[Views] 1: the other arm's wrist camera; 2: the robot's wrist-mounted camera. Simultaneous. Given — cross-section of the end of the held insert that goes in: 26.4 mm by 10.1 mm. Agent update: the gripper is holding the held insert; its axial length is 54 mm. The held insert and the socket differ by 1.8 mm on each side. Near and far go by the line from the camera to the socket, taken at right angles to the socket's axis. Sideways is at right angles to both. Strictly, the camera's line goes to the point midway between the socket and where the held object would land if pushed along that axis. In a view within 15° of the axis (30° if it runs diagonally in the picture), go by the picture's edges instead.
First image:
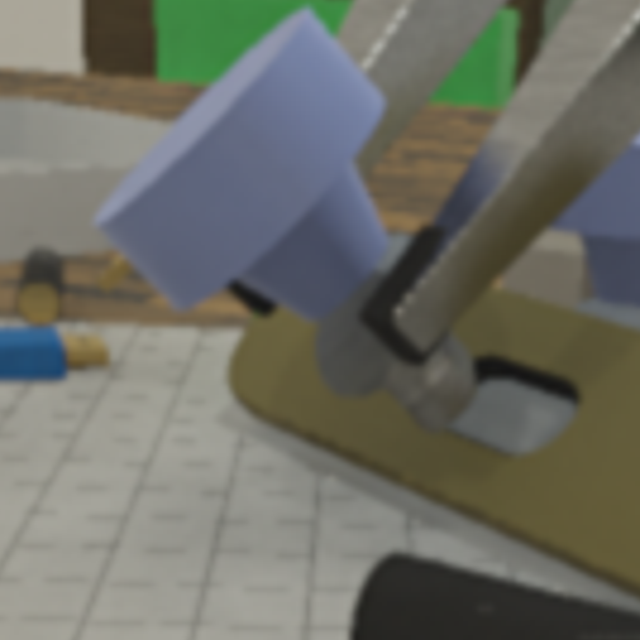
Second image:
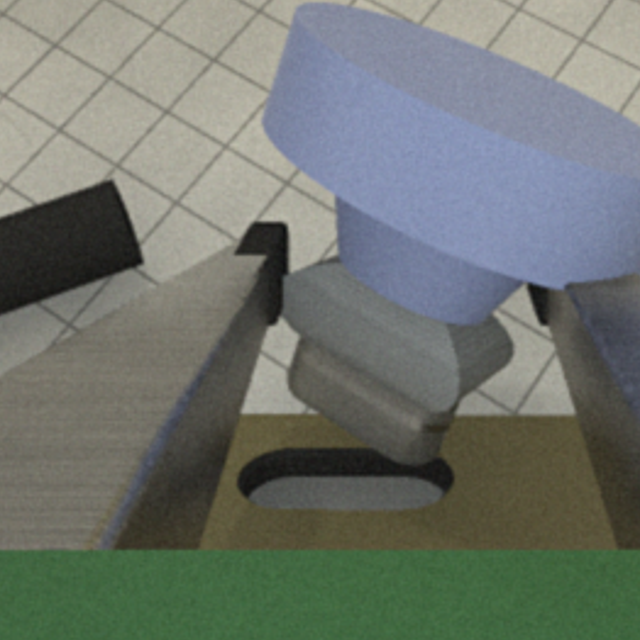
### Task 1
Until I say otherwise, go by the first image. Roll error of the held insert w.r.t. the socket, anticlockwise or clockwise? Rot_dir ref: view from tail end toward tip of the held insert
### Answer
Clockwise
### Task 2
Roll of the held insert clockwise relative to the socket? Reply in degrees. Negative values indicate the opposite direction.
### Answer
28
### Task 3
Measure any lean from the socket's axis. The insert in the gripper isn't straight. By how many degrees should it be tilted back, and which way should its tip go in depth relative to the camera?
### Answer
19°, tip away from the camera
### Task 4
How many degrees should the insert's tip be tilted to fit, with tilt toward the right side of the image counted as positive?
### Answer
-7°
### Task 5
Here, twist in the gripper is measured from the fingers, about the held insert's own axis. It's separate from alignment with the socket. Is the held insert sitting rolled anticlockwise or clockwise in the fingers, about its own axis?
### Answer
Clockwise
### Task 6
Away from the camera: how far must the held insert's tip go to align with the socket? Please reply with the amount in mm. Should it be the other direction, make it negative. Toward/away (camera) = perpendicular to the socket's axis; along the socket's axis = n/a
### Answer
0.2
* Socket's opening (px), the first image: [500, 402]
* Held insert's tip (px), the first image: [450, 394]
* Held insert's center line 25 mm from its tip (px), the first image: [340, 271]
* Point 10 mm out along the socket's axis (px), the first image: [470, 357]
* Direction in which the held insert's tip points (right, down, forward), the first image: [0.66, 0.66, 0.37]
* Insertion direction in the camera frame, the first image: [0.49, 0.57, 0.66]
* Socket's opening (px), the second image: [345, 477]
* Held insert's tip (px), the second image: [359, 417]
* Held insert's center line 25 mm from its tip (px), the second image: [414, 274]
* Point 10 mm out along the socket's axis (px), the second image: [343, 418]
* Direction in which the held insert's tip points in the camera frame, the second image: [-0.33, 0.88, 0.34]
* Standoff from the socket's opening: 6.8 mm
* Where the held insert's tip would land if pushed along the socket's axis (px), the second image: [360, 457]
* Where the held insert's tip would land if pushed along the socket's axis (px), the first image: [471, 424]
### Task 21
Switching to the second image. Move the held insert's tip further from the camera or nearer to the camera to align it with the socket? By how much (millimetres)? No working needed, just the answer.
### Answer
5.1 mm nearer
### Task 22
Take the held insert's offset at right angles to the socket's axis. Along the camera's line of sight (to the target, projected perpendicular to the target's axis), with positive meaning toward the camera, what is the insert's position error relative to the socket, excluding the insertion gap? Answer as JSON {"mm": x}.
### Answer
{"mm": -5.1}
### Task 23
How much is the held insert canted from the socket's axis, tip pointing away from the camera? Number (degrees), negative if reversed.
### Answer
2
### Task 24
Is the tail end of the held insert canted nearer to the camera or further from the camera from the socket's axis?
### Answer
Nearer
